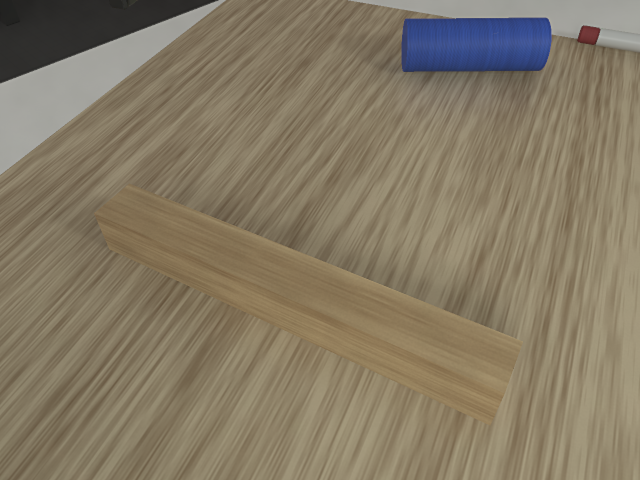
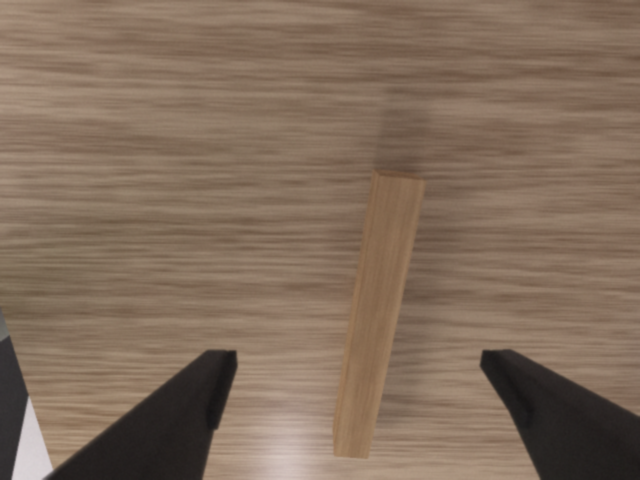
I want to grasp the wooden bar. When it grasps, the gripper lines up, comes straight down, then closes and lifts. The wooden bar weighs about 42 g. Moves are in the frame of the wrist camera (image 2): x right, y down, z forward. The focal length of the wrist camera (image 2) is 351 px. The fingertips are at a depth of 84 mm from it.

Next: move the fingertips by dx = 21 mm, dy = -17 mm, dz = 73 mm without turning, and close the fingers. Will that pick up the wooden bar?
No

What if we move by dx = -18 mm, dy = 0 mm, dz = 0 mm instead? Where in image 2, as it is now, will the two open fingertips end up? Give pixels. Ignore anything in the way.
[163, 357] and [406, 357]

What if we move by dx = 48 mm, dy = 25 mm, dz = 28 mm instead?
[408, 407] and [589, 406]

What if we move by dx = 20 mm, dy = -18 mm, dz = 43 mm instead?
[319, 268] and [479, 268]

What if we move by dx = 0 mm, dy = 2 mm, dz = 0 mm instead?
[237, 365] and [479, 365]

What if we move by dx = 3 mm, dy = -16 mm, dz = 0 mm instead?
[249, 291] and [491, 291]

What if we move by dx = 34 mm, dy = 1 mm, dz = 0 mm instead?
[381, 361] and [622, 361]

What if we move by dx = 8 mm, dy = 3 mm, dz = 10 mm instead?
[278, 355] and [493, 355]
